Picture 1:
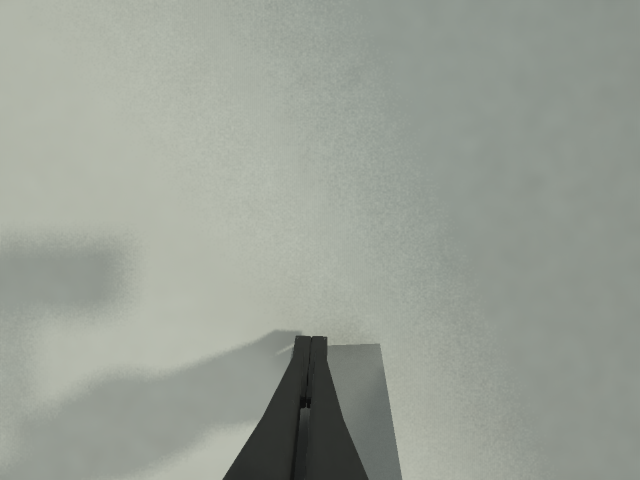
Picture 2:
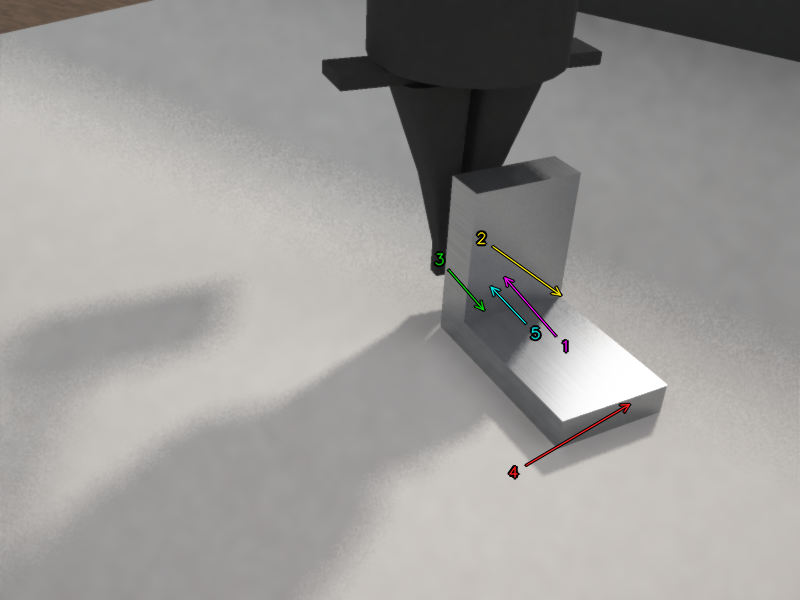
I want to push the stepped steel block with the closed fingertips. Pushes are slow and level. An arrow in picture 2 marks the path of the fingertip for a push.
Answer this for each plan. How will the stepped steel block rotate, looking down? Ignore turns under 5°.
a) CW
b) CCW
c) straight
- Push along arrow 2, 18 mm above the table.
a
